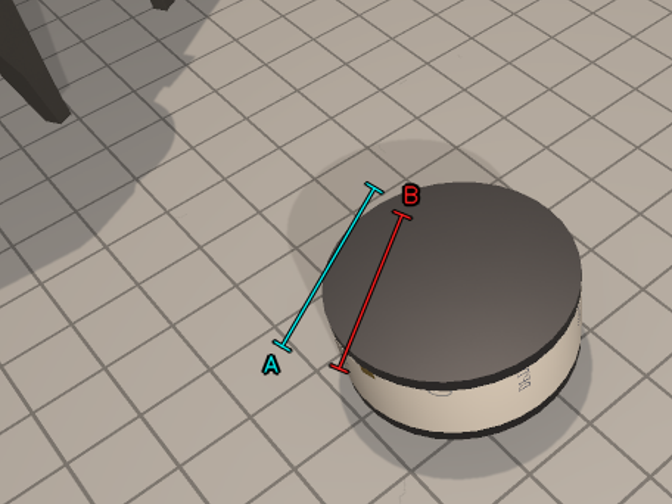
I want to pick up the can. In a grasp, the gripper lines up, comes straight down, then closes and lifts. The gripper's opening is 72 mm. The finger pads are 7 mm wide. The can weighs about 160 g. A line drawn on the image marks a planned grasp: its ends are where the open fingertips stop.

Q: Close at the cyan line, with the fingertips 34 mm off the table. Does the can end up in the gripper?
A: No
